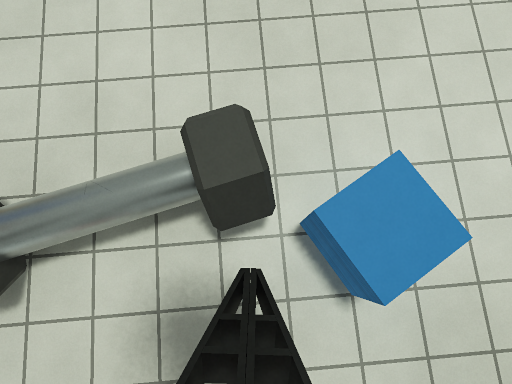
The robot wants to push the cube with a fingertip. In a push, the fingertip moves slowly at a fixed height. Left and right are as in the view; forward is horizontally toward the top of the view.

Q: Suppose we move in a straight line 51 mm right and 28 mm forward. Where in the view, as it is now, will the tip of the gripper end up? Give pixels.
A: (368, 212)

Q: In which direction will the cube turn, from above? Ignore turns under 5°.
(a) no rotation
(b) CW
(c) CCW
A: b
